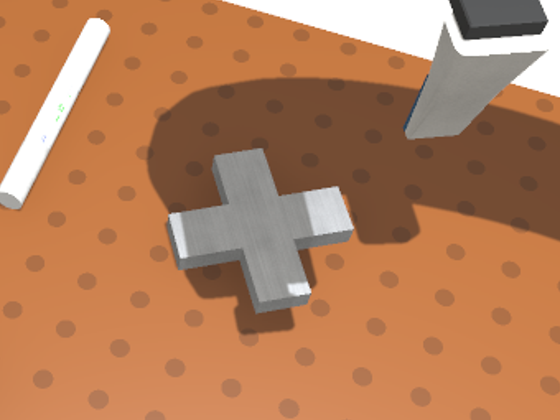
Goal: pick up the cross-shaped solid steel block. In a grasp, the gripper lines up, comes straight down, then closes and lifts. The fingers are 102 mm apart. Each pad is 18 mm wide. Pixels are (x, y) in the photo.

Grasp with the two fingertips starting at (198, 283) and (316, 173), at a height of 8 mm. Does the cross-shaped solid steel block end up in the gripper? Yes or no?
Yes
